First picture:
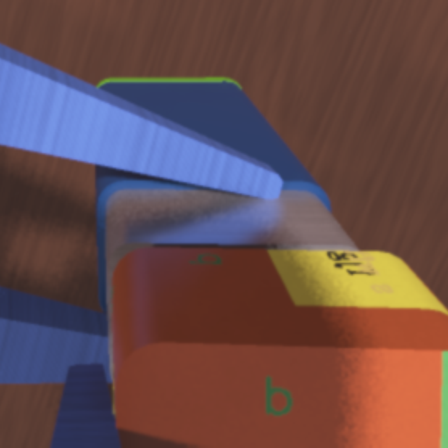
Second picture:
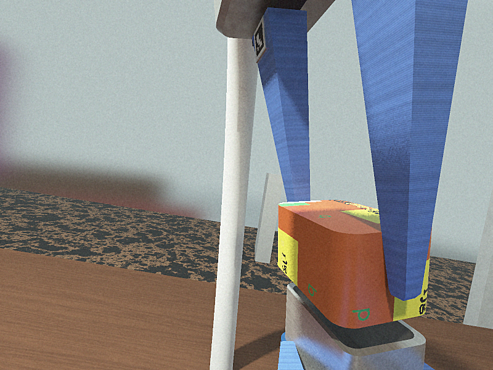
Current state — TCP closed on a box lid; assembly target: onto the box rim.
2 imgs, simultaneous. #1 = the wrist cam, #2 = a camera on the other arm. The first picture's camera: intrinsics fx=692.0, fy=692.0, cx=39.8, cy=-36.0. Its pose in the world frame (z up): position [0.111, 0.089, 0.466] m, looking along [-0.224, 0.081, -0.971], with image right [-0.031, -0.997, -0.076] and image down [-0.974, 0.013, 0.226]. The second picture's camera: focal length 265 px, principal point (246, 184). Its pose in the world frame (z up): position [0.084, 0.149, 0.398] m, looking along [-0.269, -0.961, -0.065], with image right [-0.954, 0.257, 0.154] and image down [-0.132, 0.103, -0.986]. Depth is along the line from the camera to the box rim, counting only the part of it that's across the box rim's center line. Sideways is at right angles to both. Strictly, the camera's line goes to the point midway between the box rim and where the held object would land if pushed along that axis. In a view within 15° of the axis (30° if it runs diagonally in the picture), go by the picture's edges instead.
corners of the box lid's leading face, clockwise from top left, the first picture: (111, 245), (417, 251), (414, 445), (113, 432)
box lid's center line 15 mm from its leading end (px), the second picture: (340, 246)
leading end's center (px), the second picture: (338, 282)
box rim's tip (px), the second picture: (344, 307)
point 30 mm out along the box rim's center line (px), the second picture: (348, 233)
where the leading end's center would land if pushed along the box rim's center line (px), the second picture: (337, 304)
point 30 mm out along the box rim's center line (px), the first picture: (278, 442)
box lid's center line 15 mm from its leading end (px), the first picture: (283, 402)

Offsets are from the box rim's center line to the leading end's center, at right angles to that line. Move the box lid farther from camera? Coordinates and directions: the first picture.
Yes

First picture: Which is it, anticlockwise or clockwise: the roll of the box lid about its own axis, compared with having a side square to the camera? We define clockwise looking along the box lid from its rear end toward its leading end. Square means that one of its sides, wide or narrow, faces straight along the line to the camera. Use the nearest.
clockwise
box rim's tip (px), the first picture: (236, 321)

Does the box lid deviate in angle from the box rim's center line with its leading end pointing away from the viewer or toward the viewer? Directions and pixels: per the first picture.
away

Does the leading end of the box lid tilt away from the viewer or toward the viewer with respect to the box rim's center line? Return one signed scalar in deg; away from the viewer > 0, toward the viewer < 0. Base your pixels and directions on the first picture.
2
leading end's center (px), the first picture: (261, 344)
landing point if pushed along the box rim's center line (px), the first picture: (249, 313)

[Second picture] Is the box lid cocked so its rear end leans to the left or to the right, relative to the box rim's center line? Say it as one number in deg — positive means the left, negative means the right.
1
